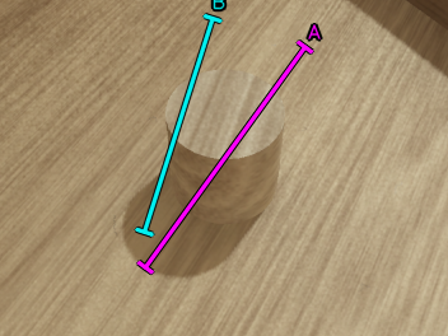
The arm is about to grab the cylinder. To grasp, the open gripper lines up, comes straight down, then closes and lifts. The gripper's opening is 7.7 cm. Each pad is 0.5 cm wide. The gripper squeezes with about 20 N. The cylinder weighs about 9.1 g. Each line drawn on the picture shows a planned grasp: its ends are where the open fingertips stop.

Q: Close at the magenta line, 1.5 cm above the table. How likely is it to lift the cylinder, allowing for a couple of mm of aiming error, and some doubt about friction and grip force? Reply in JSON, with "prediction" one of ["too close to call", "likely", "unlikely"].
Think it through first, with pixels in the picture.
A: Open fingertips: (145, 267) and (305, 47)
Way in: clear.
The fingers overlap it by 1.0 cm from their tips.
Width at the pads: 2.6 cm
Once gripped, the pads press on it head-on.
Weight: about 9.1 g
Center of mass: (224, 146), 0.3 cm horizontally from the middle of where it's gripped
The pads can hold that.
Answer: {"prediction": "likely"}
